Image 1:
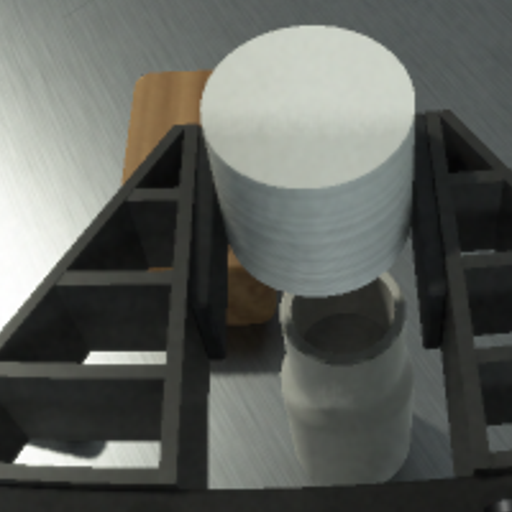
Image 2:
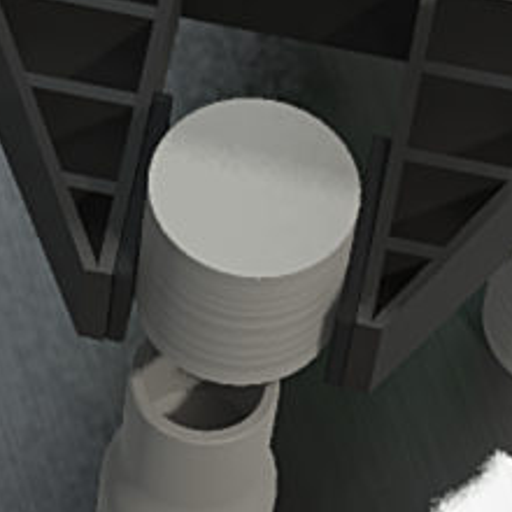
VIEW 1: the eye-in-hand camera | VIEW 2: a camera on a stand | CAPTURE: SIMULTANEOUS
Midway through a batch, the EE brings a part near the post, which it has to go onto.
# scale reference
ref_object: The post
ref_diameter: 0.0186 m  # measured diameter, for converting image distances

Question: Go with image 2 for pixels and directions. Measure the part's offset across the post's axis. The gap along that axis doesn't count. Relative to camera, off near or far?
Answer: Near

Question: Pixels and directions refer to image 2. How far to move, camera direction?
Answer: 2 mm away from the camera.

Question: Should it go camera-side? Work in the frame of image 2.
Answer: No.

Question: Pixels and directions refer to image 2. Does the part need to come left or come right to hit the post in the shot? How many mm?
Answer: Left, 2 mm

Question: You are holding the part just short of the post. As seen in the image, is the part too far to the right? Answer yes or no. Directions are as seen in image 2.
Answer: Yes

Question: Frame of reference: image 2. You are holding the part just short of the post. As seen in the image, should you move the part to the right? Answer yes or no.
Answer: No
